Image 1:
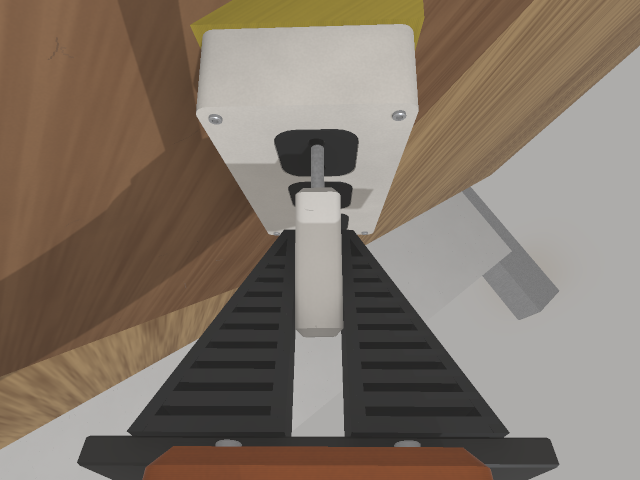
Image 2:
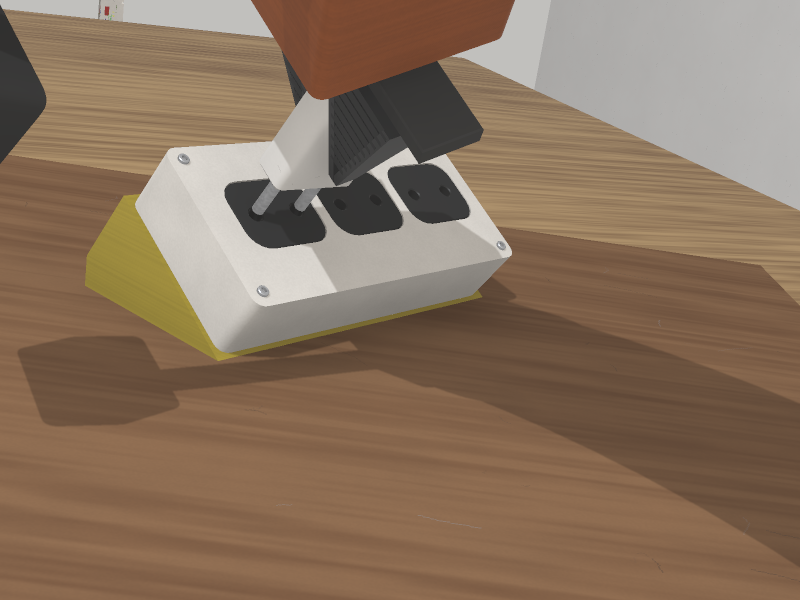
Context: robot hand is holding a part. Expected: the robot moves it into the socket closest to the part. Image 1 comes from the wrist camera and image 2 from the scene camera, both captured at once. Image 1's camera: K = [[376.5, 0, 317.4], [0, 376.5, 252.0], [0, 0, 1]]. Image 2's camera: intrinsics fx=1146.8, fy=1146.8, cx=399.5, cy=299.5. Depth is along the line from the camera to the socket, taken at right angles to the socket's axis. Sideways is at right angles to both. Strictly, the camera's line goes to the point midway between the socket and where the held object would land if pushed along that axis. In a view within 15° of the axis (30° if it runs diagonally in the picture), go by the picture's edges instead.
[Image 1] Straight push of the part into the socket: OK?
No. Roll the part 2.2 degrees anticlockwise, as seen from its tail end. Then slide it straight in.
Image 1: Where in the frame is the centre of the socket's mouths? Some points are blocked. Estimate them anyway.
(317, 156)
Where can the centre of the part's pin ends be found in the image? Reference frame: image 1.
(317, 159)
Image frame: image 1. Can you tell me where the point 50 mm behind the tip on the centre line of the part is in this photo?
(318, 295)
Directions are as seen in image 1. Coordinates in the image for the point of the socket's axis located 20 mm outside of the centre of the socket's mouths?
(317, 207)
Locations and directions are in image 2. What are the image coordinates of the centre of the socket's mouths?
(276, 211)
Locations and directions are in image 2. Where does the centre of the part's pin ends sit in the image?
(278, 209)
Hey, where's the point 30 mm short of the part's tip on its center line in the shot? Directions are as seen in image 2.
(321, 151)
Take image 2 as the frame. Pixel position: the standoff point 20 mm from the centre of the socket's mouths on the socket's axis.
(304, 174)
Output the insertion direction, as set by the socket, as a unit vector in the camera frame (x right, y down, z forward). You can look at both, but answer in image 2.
[-0.54, 0.58, 0.61]
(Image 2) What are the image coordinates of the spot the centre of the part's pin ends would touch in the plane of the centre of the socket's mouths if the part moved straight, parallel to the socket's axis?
(276, 211)
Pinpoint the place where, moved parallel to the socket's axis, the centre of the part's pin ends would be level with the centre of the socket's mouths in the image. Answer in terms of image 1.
(317, 156)
